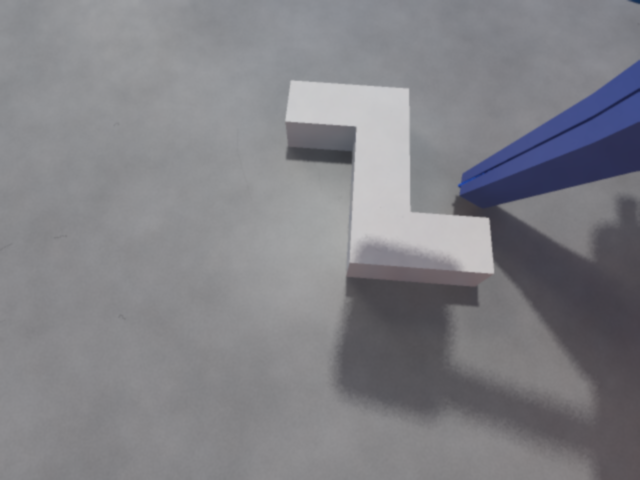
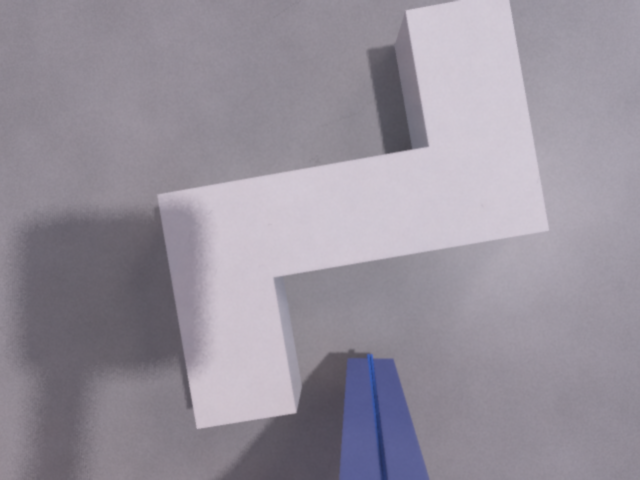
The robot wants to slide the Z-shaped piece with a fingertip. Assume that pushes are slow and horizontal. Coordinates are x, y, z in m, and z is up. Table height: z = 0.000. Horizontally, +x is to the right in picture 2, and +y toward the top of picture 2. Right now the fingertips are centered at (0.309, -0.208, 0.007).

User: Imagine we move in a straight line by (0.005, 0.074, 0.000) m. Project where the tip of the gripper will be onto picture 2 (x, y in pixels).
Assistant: (385, 107)

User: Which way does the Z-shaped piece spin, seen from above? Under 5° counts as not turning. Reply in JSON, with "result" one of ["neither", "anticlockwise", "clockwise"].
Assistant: {"result": "anticlockwise"}

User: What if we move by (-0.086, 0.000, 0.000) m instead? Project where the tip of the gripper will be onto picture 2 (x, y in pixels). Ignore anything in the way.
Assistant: (65, 373)

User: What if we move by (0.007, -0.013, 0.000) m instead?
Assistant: (393, 423)

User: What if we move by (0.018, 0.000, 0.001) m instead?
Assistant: (435, 377)
